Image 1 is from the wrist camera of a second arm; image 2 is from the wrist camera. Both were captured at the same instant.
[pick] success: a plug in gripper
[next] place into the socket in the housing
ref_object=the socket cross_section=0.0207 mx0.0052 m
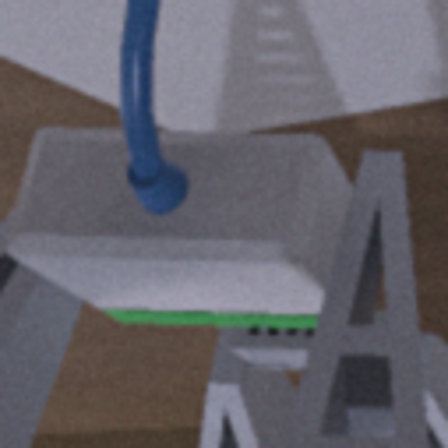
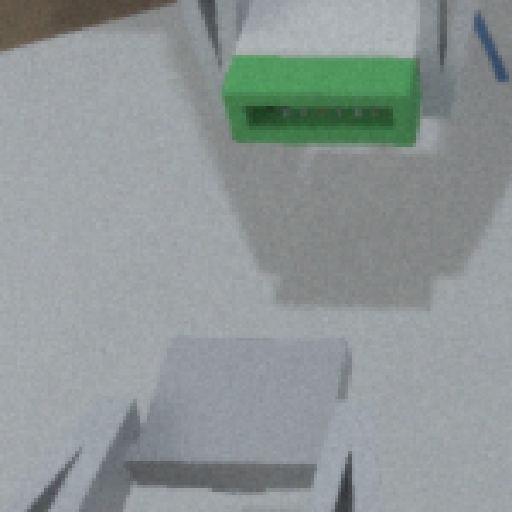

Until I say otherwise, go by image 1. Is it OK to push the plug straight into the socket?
Yes. It's lined up and straight, so push it straight in.
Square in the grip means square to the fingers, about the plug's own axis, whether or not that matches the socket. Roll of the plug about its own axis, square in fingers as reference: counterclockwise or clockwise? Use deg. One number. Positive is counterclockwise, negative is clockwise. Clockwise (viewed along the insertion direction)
0.0
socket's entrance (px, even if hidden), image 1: (249, 271)
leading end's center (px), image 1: (311, 330)
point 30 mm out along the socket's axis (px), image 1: (301, 321)
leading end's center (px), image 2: (263, 349)
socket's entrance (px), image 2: (319, 120)
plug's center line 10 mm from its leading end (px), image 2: (243, 427)
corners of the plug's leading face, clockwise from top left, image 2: (172, 335), (347, 338), (352, 363), (180, 359)
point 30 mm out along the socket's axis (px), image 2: (275, 299)
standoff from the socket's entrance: 3.7 cm
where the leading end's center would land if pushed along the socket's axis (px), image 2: (319, 120)
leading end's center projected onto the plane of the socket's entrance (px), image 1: (249, 271)
